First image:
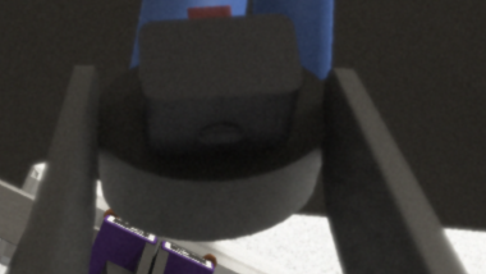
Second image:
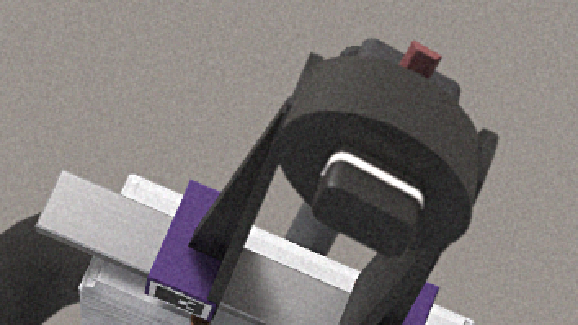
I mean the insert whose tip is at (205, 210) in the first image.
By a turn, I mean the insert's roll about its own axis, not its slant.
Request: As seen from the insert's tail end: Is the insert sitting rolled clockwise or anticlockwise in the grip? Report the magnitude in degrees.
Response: 4.7 degrees anticlockwise

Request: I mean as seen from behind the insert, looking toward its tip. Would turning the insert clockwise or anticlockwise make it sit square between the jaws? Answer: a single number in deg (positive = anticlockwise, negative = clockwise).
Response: -4.7
